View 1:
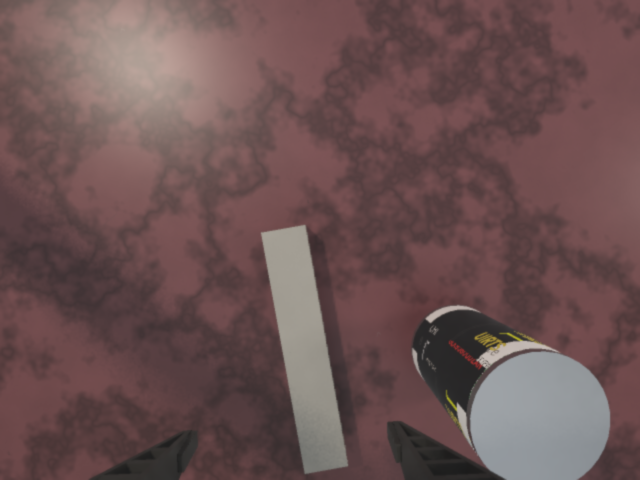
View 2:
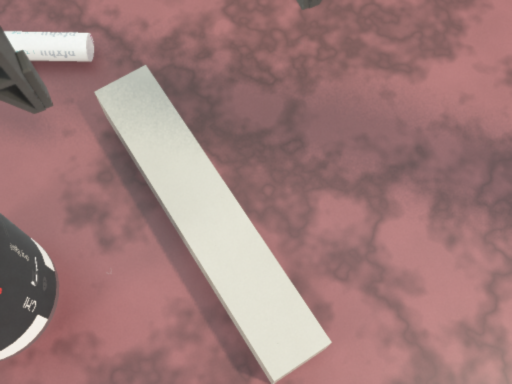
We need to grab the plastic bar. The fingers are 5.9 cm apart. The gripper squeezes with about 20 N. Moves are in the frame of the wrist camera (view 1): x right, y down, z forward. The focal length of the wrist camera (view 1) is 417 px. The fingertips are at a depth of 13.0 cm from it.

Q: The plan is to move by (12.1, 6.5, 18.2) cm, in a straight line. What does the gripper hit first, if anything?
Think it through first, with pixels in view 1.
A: Path of the gripper's tip: (292, 433) to (470, 407)
Height above the table: 18.6 cm to 0.7 cm
After 8.4 cm, a finger hits the can at (470, 423).
Answer: The can

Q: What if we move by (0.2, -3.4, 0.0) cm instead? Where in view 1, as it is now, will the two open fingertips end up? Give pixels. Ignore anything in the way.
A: (204, 329) and (393, 321)
